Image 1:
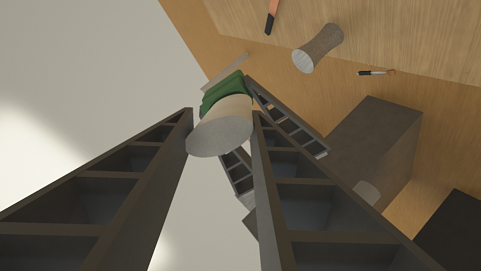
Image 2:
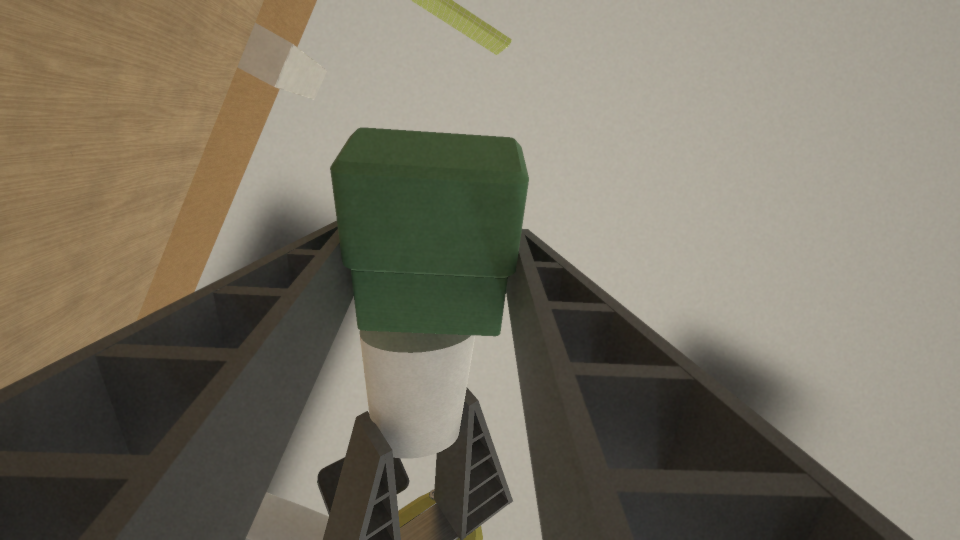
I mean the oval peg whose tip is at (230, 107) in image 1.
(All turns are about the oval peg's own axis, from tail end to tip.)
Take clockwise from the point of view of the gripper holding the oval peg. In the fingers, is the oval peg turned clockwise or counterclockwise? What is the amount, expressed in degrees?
counterclockwise, 25.3°
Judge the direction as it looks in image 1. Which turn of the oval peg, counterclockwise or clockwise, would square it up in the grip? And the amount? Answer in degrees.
clockwise, 25.3°
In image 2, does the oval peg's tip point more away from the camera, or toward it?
toward
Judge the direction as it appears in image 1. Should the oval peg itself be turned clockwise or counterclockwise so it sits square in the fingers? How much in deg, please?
clockwise, 25.3°
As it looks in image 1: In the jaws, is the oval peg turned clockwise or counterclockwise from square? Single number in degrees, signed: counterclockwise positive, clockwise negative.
+25.3
